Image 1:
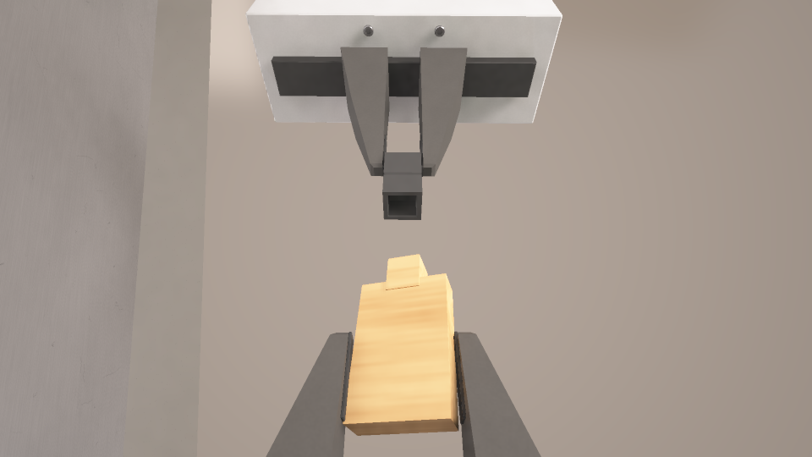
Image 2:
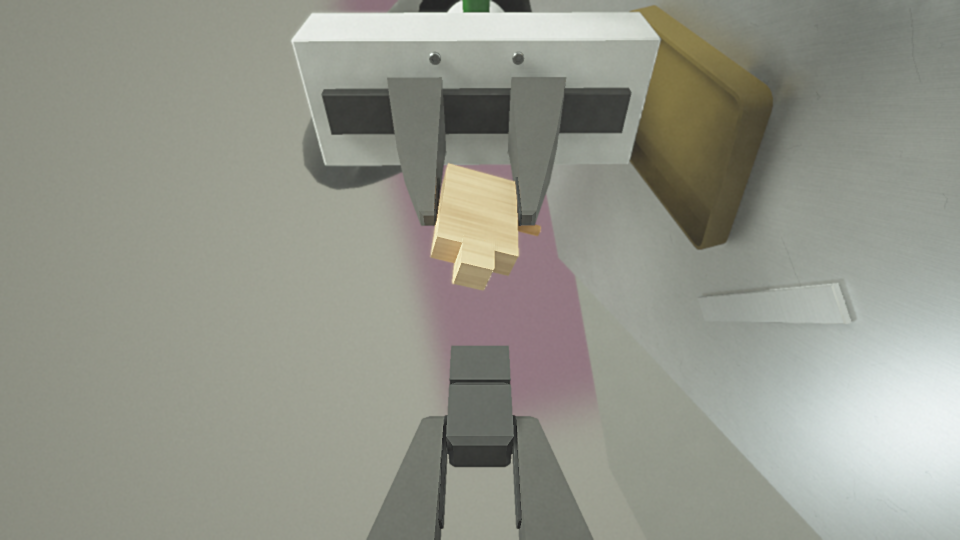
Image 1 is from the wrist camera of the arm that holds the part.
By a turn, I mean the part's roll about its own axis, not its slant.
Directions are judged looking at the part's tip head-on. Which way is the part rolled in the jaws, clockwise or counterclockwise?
clockwise
